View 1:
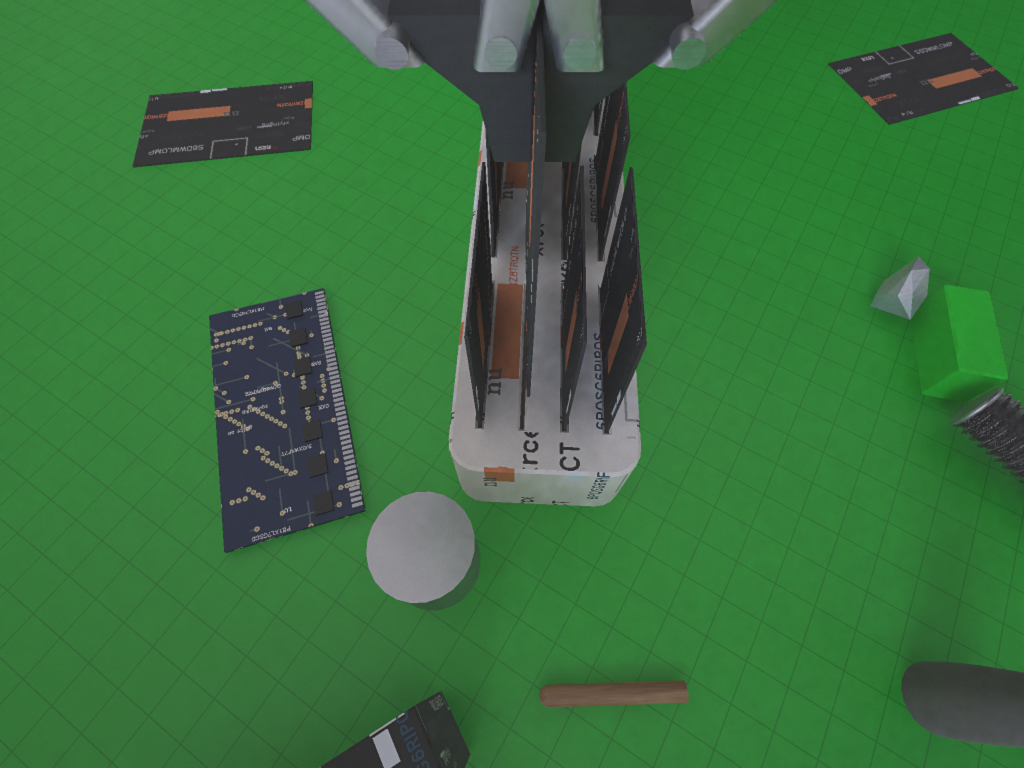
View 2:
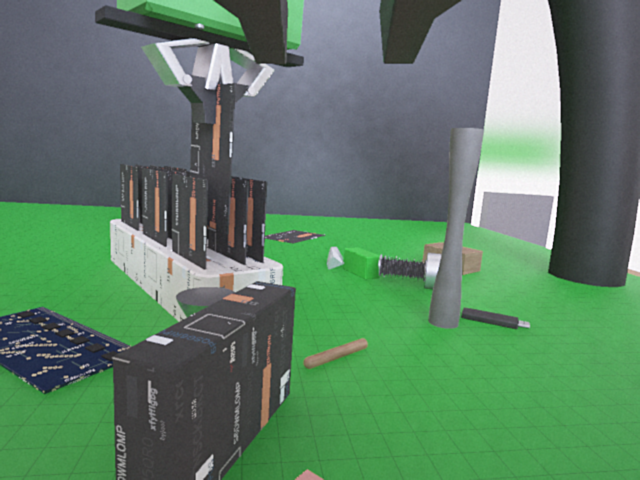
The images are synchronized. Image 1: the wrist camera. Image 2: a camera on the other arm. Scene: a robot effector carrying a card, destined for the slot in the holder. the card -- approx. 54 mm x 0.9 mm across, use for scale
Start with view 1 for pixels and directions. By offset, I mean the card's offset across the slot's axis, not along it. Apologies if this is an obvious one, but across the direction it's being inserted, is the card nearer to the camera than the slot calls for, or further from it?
further

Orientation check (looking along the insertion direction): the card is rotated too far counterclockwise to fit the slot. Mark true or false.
True

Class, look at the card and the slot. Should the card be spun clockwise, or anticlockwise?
clockwise

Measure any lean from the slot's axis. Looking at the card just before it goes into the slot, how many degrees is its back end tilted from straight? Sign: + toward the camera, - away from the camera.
+3°

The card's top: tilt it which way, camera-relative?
Away from the camera.
